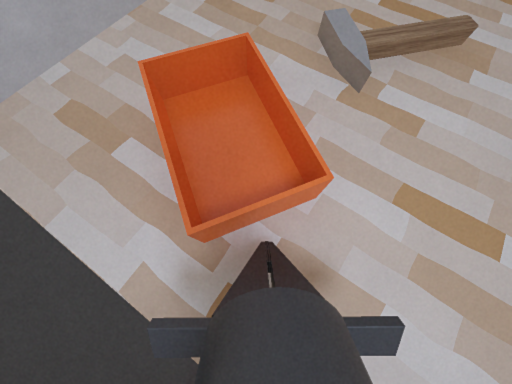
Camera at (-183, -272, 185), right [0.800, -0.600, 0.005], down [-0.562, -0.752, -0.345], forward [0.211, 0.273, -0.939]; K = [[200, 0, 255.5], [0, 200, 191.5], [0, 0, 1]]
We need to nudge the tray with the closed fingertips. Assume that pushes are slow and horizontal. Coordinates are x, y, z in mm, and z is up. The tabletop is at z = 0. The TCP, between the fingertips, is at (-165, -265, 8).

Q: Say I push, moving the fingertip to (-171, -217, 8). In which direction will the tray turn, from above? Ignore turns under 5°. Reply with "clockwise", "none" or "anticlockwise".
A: clockwise

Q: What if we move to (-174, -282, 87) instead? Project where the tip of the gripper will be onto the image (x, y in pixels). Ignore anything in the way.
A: (282, 272)

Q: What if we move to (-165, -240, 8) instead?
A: (249, 222)

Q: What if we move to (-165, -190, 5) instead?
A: (218, 182)
